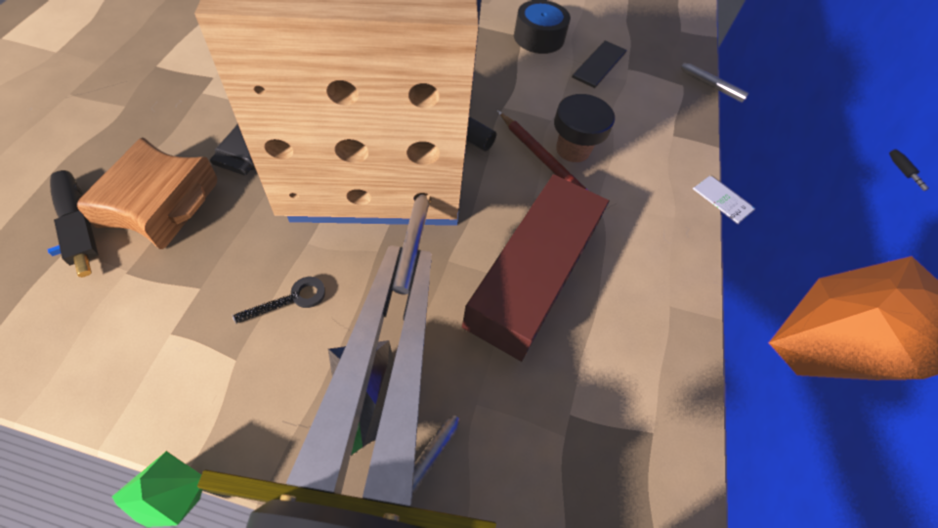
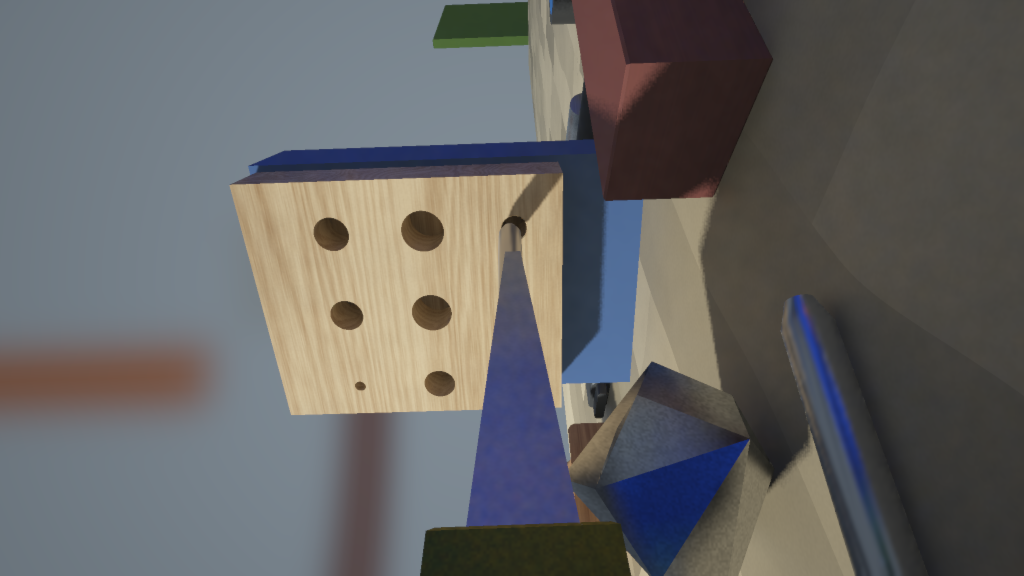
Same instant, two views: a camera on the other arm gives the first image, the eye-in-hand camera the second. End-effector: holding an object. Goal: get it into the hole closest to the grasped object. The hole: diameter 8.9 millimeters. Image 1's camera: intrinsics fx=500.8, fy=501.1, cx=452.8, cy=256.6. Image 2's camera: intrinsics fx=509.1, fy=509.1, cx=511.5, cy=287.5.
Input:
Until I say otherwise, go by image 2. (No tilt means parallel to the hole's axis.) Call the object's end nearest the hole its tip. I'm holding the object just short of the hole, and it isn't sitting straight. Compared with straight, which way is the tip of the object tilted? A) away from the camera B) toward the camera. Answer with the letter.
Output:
B
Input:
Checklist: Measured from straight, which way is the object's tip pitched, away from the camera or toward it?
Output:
The tip is pitched 10° toward the camera.
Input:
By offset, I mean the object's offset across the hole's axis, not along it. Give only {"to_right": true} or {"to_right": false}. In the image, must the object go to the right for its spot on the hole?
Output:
{"to_right": true}
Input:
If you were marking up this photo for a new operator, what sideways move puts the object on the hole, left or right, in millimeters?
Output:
Right, 2 mm
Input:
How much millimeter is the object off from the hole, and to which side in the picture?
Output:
2 mm to the left
